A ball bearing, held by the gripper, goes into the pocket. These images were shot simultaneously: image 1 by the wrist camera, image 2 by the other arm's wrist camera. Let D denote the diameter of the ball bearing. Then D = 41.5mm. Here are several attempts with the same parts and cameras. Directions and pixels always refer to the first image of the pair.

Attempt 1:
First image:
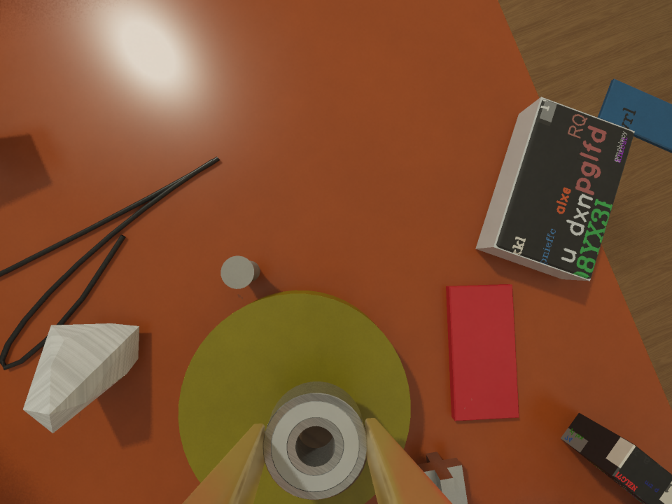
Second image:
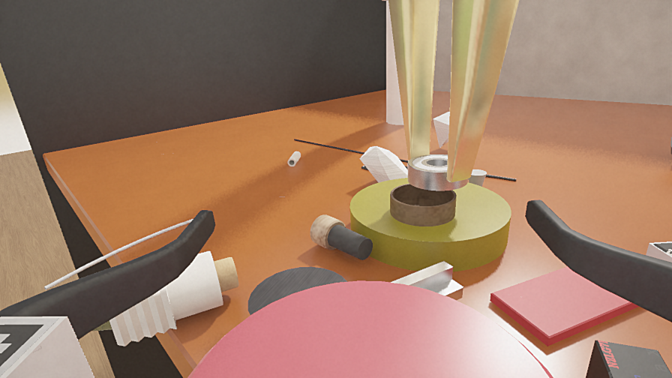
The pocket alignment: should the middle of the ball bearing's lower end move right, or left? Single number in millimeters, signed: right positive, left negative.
+1.4
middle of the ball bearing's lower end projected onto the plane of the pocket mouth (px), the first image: (316, 420)

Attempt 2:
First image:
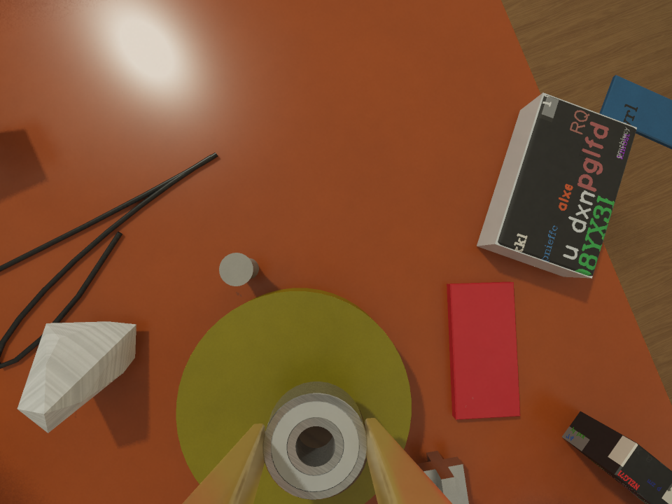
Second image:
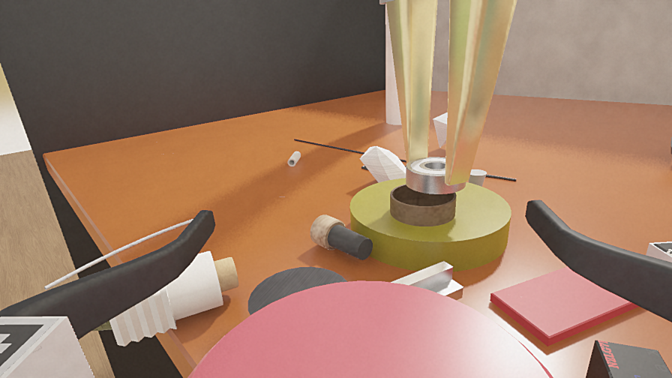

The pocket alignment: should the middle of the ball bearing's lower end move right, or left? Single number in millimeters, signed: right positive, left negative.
+1.4
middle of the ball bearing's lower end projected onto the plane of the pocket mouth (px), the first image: (316, 423)

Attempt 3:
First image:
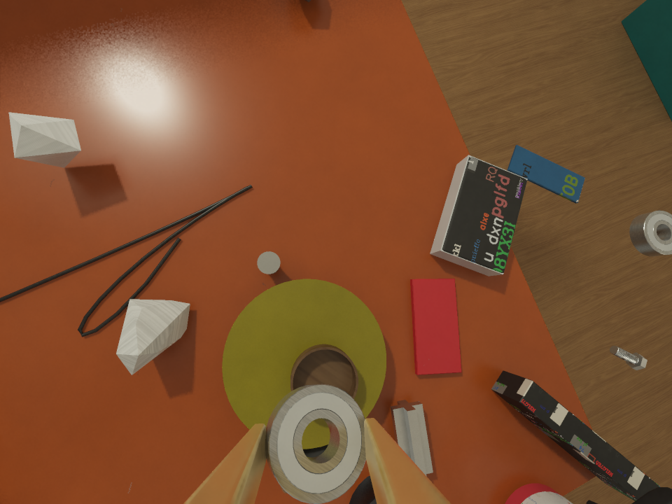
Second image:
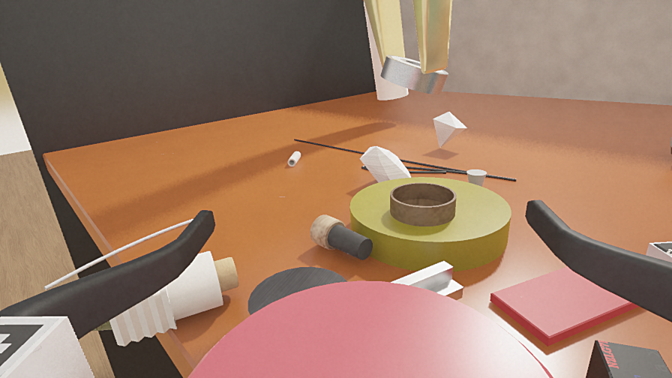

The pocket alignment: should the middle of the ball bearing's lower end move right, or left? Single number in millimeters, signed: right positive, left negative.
+12.5
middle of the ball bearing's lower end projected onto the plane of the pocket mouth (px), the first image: (305, 388)
